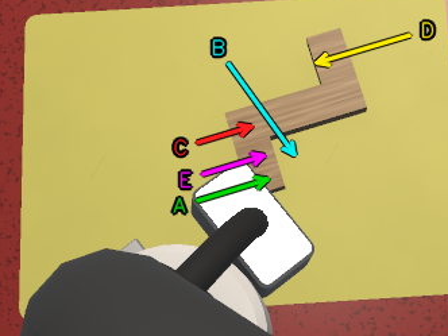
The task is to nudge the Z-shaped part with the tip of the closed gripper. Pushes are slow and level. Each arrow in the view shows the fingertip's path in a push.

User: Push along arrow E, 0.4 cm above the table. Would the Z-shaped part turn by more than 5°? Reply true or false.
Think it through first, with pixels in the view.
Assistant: The push goes from (202, 174) to (263, 155).
In the view, it goes mostly right.
The center of mass is at (296, 112).
The push's line passes below the center of mass.
Pushing right, below the center of mass, turns it counterclockwise.
Answer: true
